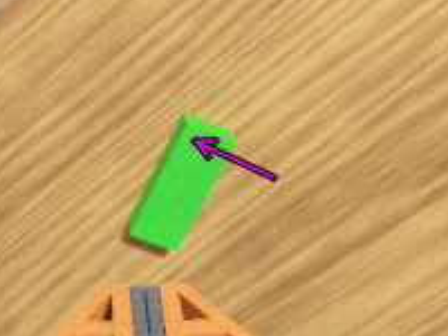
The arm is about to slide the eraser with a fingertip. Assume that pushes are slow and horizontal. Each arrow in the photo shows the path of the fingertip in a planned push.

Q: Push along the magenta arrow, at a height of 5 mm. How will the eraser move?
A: It slides, and turns counterclockwise by about 40° (seen from above).
